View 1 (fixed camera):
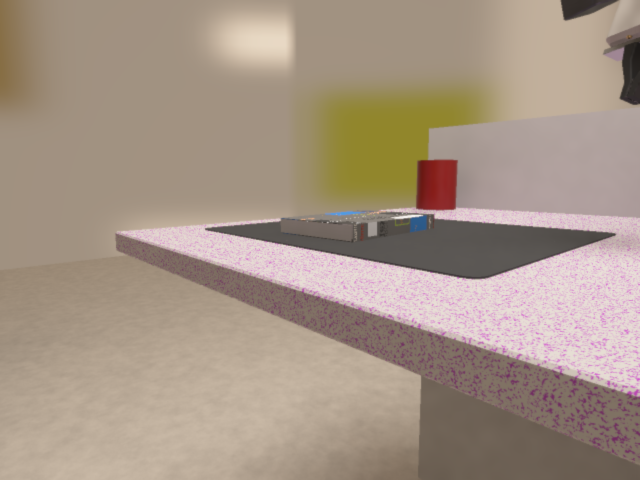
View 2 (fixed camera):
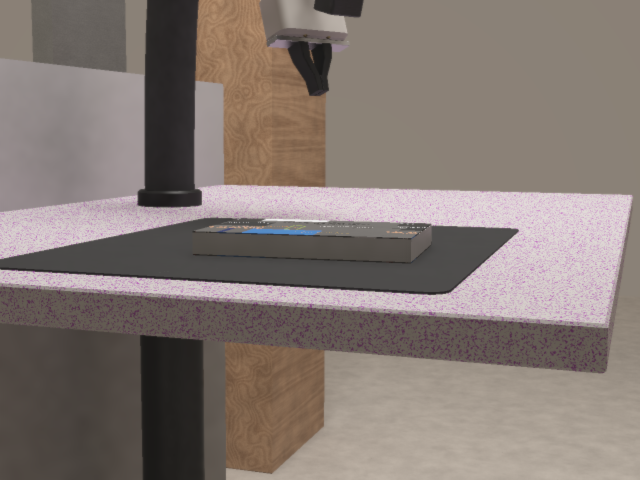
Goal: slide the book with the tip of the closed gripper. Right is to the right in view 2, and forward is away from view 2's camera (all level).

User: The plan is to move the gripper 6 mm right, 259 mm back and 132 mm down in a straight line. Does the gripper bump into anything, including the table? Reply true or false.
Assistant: true
